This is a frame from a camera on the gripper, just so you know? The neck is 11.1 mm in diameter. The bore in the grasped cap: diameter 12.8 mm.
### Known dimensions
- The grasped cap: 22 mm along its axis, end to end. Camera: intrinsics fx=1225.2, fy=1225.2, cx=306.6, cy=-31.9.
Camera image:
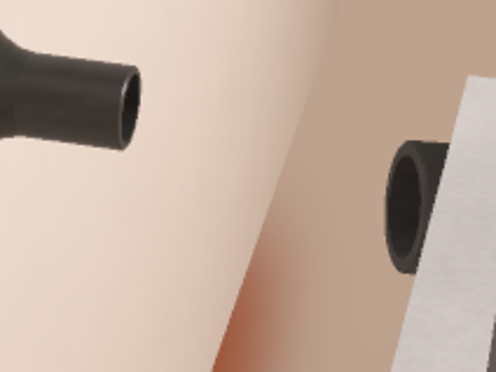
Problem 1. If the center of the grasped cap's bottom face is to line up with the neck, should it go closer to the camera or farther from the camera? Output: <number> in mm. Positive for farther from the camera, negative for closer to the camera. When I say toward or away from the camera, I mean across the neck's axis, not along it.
0.2

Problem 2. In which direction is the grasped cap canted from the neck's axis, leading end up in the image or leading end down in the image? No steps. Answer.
down

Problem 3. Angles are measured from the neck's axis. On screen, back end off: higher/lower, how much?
Higher, 4°

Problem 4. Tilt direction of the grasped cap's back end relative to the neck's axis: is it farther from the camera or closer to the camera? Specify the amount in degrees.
18 degrees farther

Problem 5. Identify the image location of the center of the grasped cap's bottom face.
(403, 206)

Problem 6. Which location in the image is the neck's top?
(130, 108)

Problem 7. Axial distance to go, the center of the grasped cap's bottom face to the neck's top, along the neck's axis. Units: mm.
36.4 mm

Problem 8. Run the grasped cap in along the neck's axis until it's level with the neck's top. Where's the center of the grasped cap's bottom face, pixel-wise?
(121, 166)
